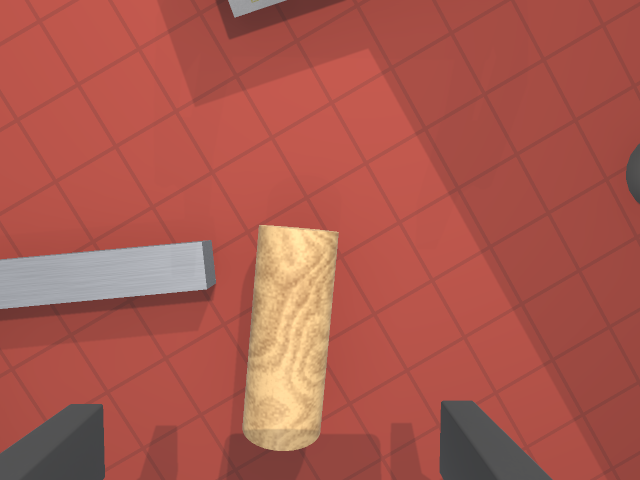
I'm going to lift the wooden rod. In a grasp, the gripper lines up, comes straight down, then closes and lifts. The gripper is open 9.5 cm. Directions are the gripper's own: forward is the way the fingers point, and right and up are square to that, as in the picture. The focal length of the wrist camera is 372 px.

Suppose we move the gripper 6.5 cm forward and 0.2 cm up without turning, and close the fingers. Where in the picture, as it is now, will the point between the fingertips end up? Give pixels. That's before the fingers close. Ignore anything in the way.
(287, 352)

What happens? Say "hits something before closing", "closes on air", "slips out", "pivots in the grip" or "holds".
holds

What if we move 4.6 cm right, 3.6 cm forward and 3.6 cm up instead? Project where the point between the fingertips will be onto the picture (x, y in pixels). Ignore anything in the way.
(405, 288)

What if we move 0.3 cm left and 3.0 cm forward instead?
(273, 391)
